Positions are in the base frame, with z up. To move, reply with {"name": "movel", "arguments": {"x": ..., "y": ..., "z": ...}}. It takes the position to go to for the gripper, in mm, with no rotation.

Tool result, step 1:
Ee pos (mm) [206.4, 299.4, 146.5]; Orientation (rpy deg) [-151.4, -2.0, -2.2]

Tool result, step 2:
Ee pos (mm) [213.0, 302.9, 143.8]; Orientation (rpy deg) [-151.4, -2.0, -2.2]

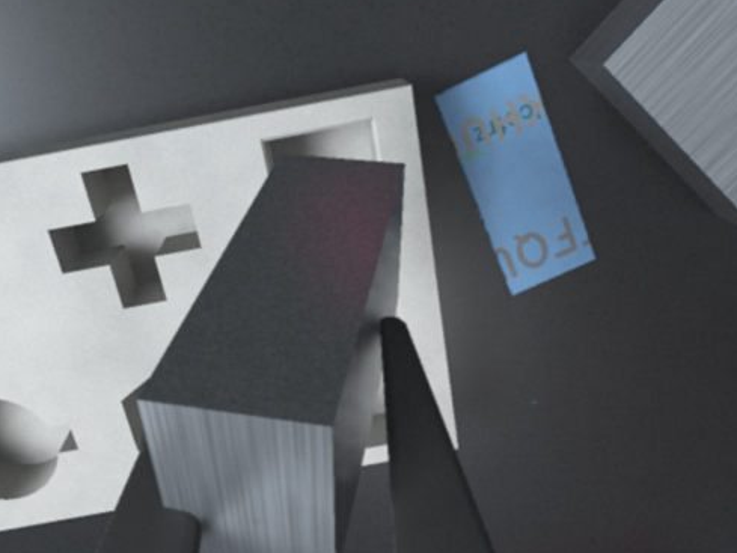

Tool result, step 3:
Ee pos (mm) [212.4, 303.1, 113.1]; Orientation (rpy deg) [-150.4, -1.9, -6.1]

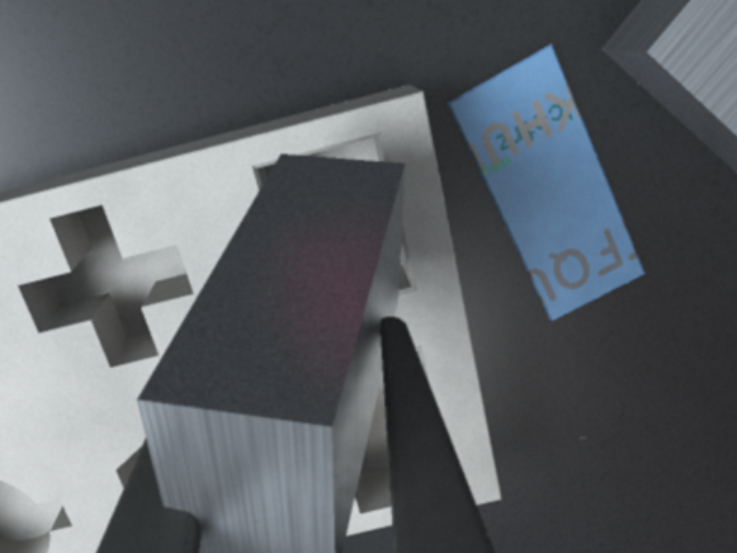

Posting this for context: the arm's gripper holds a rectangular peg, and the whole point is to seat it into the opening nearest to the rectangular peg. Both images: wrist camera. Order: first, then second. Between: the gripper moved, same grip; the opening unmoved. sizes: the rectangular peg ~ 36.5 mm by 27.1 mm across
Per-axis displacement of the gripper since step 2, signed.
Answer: [-0.6, 0.2, -30.7]
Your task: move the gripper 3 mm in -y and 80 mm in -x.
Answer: {"name": "movel", "arguments": {"x": 132.4, "y": 300.1, "z": 113.1}}
